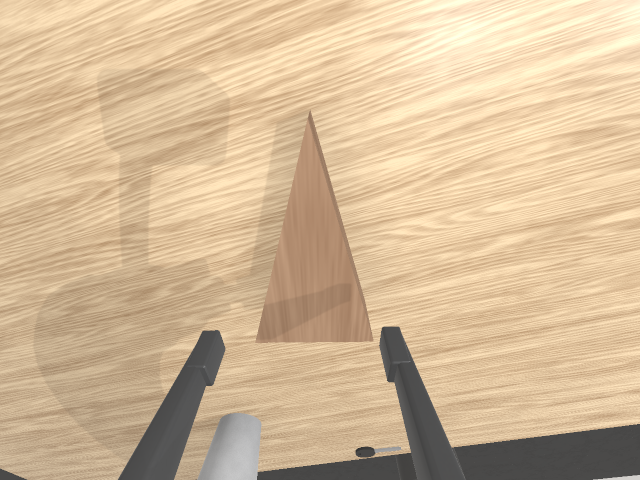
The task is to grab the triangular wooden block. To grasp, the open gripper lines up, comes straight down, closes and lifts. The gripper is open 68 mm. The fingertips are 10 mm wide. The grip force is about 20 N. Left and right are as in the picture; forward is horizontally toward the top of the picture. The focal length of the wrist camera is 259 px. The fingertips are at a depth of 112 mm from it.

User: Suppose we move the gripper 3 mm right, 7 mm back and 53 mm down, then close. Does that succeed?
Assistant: Yes.

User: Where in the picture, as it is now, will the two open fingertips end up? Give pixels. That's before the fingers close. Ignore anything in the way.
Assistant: [256, 275] and [366, 272]

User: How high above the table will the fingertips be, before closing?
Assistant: 20 mm
